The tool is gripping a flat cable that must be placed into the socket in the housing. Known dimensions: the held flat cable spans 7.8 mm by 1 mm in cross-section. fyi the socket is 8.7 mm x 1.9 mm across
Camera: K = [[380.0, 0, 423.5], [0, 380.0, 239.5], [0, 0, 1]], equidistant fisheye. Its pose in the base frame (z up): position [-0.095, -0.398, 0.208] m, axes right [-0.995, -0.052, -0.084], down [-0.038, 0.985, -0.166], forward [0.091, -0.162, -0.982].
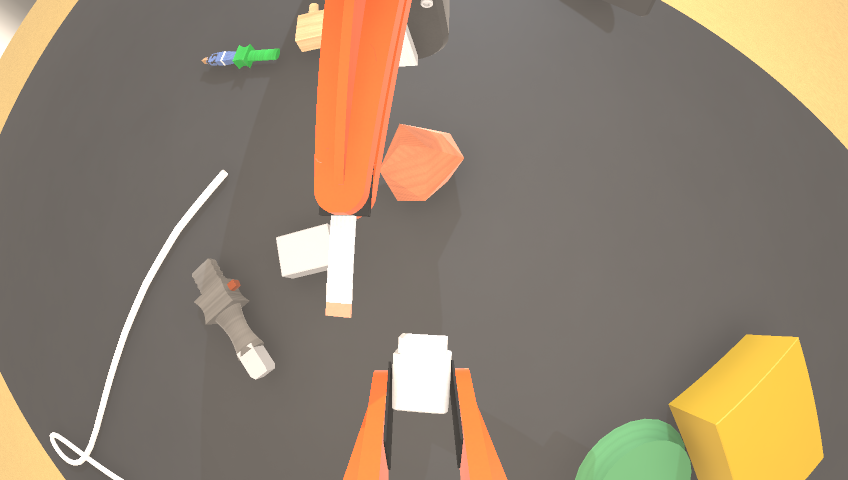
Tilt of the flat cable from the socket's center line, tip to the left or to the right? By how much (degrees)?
left, 0.1 degrees
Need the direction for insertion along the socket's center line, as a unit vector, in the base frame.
[0.00, 1.00, -0.09]
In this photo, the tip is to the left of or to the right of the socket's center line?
left
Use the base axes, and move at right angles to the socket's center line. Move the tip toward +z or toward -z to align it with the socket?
-z
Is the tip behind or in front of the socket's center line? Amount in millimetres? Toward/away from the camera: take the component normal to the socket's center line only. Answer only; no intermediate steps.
in front, 9.6 mm
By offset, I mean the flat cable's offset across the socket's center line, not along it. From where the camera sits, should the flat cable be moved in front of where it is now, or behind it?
behind
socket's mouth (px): (423, 336)
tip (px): (338, 316)
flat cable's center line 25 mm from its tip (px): (342, 230)
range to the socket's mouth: 12.3 cm
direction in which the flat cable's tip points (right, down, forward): [-0.05, 1.00, -0.08]
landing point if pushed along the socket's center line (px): (337, 339)
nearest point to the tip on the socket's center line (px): (424, 316)
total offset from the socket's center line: 27.9 mm
